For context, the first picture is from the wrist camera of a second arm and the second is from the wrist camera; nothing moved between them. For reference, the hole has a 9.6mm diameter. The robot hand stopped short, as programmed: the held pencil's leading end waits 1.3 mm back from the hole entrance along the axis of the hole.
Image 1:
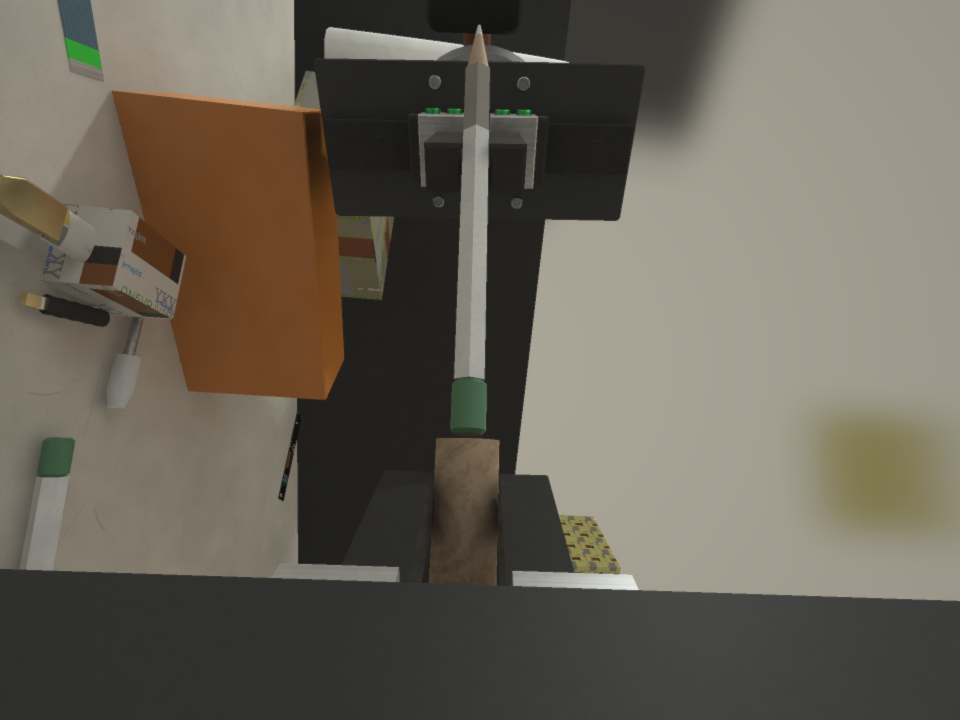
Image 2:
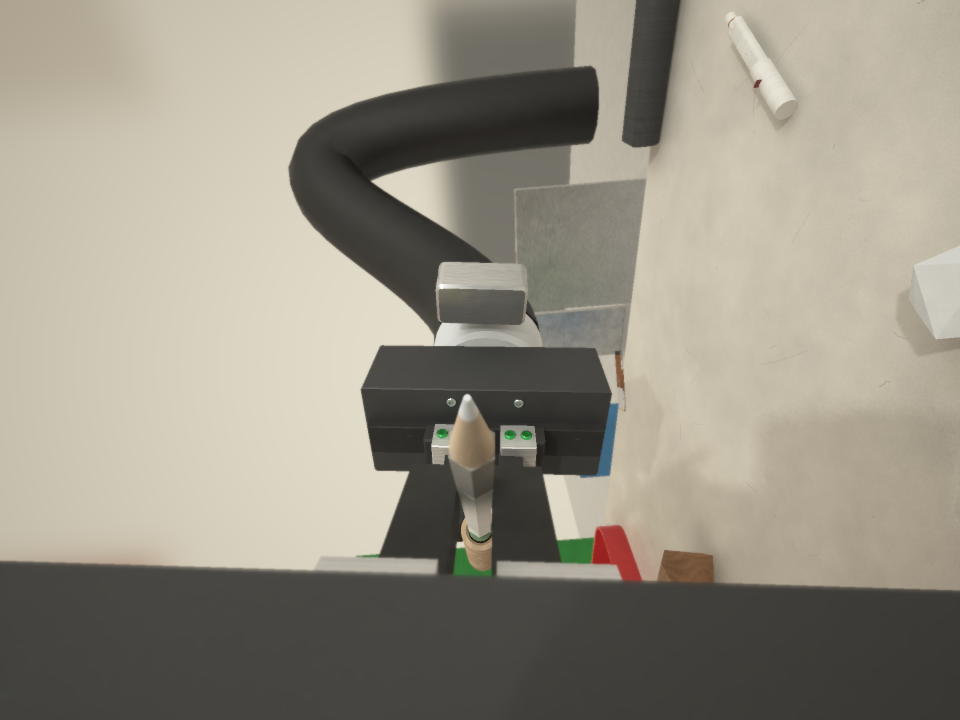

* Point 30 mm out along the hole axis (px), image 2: (478, 511)
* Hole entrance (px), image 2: (480, 529)
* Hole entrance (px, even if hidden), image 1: (467, 439)

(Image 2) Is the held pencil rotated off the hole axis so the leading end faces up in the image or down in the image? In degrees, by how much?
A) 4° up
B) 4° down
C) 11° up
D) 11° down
A

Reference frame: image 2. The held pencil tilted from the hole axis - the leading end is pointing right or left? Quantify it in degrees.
0°

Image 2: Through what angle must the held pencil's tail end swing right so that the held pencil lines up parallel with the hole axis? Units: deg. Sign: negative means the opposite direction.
0
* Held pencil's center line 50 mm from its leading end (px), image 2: (478, 508)
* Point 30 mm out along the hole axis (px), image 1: (472, 321)
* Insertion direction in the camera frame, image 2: [0.02, 0.51, 0.86]
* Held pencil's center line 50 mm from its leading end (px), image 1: (473, 252)
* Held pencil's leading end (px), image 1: (468, 434)
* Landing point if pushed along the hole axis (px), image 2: (480, 530)
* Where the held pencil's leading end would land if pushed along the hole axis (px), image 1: (467, 439)
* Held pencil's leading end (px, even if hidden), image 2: (480, 529)
